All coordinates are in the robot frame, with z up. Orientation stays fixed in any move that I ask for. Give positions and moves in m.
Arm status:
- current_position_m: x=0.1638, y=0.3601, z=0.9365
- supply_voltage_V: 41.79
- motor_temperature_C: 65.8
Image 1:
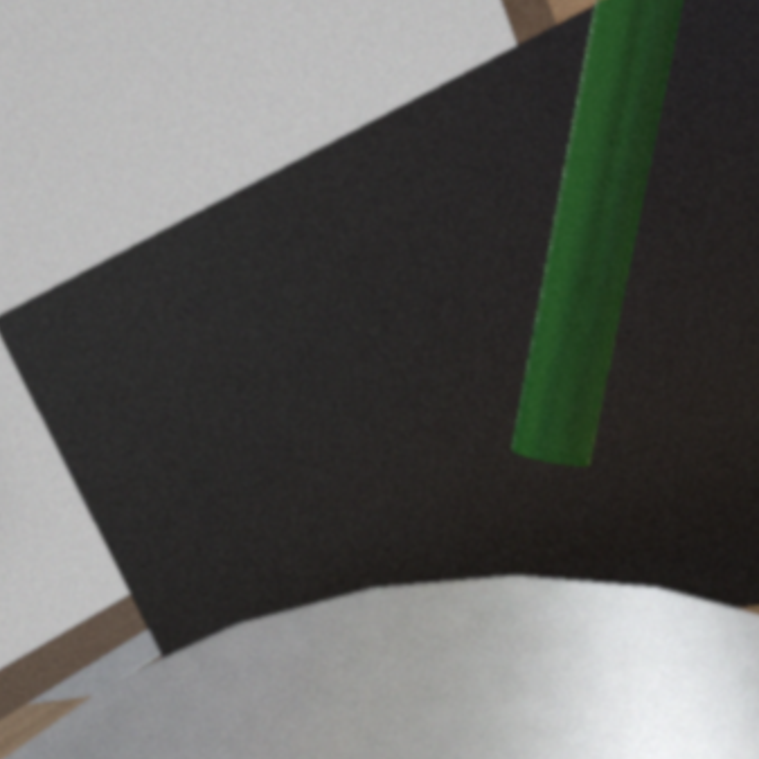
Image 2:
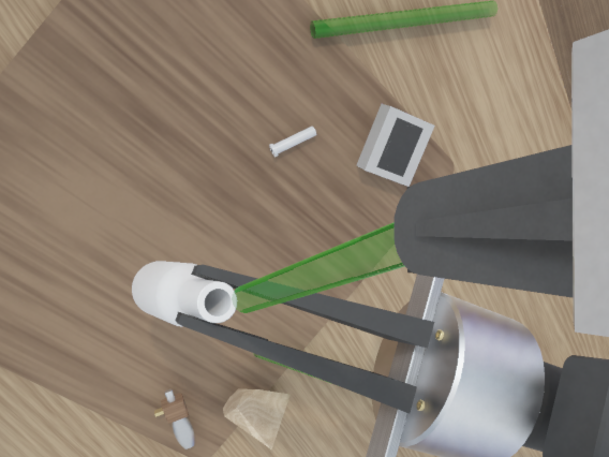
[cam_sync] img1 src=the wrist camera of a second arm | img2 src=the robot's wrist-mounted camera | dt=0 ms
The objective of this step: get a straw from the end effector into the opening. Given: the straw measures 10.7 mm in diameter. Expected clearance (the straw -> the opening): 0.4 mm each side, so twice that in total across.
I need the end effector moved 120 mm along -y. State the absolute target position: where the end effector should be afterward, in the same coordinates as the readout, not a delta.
x=0.1638, y=0.2401, z=0.9365
